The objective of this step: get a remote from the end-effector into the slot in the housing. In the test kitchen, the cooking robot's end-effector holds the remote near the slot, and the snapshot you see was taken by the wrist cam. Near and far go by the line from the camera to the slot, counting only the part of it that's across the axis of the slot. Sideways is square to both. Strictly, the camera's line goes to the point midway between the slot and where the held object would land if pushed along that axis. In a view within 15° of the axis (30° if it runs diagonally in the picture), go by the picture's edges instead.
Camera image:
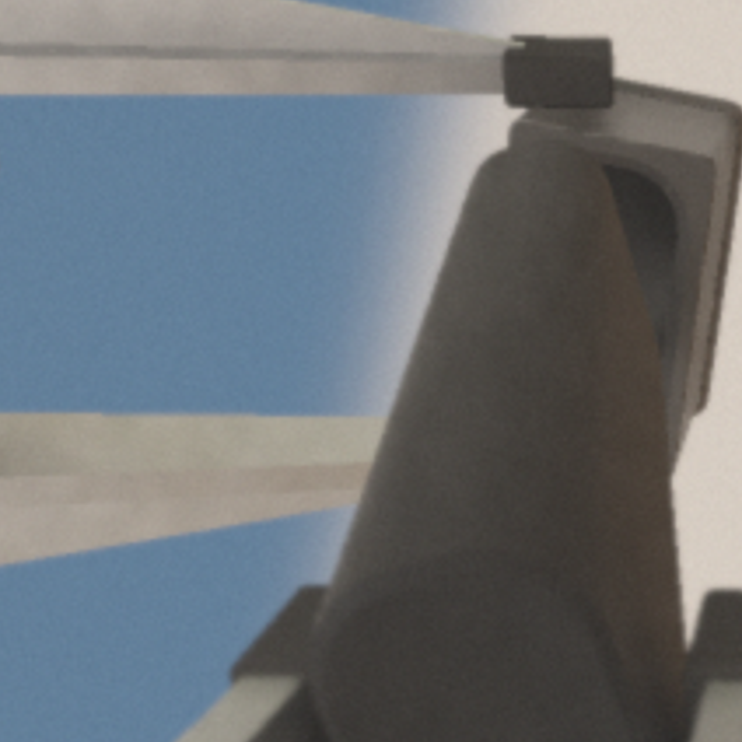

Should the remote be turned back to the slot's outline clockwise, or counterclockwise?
clockwise
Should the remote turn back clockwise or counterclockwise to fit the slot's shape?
clockwise
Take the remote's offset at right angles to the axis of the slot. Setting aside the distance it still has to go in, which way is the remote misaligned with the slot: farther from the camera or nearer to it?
Nearer
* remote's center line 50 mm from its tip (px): (558, 401)
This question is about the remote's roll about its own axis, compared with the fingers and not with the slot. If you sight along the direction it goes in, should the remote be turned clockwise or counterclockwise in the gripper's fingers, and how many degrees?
Clockwise, 13 degrees
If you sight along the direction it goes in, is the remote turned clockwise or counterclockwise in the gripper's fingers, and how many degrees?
Counterclockwise, 13 degrees
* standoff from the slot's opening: 6.8 mm
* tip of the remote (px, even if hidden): (567, 283)
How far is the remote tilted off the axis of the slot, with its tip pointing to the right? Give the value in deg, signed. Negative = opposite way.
-7
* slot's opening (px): (595, 310)
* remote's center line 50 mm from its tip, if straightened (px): (485, 409)
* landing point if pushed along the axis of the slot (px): (576, 270)
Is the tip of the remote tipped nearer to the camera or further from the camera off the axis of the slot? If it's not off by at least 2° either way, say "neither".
further
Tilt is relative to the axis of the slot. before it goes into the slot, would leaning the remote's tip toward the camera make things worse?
no
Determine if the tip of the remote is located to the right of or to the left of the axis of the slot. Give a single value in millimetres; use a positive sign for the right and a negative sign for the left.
-5.0
